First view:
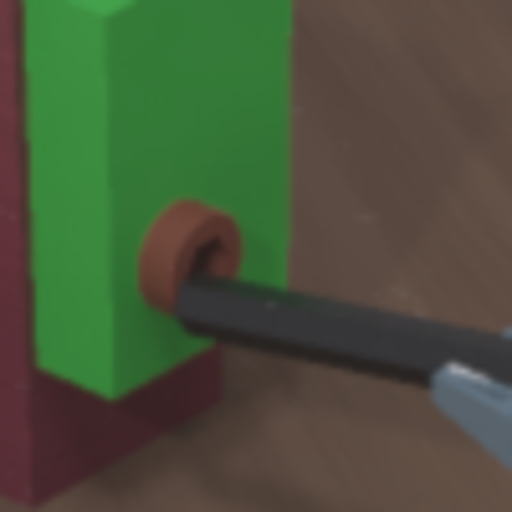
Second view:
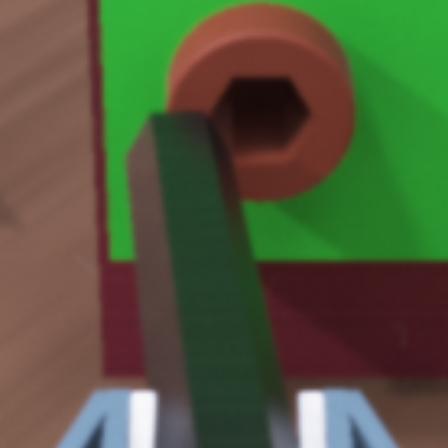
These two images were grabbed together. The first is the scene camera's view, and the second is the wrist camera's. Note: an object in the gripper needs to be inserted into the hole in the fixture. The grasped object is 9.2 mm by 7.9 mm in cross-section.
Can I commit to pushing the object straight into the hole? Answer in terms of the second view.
No. Tilt the object's back end 4.5° to the left and 7.4° further from the camera, pivoting on its leading end. Shift the object 7 mm to the right and 2 mm nearer to the camera. Then guide it straight in.
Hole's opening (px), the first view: (207, 268)
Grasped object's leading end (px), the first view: (190, 302)
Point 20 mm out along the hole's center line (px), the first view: (313, 312)
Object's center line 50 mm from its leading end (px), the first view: (481, 365)
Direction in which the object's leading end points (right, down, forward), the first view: [-0.81, -0.29, 0.50]
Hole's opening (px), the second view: (260, 120)
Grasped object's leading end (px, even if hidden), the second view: (177, 153)
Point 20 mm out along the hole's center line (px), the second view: (264, 236)
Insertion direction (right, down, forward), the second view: [0.00, -0.59, 0.81]
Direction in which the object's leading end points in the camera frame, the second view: [-0.08, -0.48, 0.87]
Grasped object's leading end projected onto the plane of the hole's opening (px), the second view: (178, 137)
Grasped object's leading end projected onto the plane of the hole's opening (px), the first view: (174, 296)
